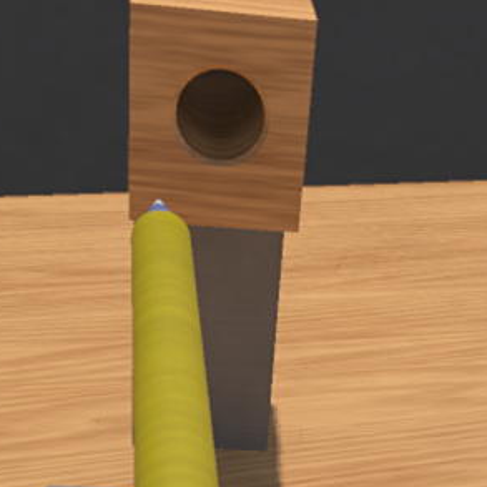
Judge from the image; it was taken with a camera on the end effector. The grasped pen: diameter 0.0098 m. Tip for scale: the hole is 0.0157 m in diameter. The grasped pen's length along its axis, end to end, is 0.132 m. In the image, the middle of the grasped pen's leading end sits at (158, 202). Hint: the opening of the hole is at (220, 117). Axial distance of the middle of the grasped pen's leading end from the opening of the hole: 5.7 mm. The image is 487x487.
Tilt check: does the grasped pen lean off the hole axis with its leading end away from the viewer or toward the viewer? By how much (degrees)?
0°

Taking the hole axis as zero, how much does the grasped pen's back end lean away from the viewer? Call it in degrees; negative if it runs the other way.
0

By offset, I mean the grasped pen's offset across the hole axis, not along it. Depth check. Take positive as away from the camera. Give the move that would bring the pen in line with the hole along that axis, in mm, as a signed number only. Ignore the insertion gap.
-13.9

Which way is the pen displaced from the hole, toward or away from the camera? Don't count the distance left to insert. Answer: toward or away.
away

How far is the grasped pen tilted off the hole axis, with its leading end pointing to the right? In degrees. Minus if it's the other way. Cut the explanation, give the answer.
-3

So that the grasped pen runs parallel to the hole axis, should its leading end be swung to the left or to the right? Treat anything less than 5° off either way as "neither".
neither

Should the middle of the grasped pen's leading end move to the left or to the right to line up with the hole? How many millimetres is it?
Right, 10.6 mm

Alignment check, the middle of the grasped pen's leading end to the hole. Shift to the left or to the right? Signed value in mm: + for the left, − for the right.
-10.6

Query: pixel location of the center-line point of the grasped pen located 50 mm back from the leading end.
(165, 320)

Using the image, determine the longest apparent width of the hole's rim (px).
93 px

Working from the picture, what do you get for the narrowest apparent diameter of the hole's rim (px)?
88 px

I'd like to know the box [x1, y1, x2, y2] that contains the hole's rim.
[175, 70, 265, 162]

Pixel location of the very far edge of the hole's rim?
(219, 162)

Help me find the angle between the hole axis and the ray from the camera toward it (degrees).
16°

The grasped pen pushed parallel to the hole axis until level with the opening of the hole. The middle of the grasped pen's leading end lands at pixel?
(159, 191)
